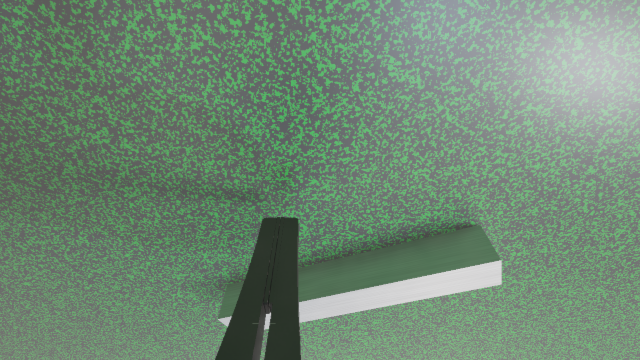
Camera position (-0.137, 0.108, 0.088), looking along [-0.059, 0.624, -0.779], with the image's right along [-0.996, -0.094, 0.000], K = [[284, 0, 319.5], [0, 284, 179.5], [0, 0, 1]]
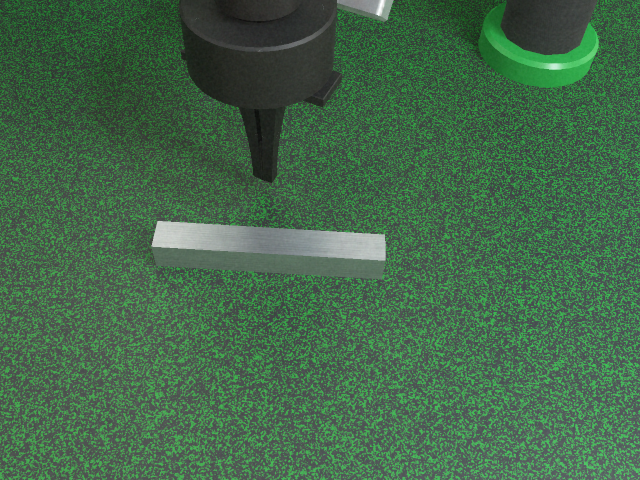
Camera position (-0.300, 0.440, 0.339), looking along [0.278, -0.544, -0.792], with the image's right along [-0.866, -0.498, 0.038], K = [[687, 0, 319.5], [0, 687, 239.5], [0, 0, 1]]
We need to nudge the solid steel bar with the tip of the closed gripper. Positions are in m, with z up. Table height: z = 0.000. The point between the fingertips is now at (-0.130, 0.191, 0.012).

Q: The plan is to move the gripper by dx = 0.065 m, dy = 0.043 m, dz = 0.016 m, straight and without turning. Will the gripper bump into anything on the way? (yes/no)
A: no
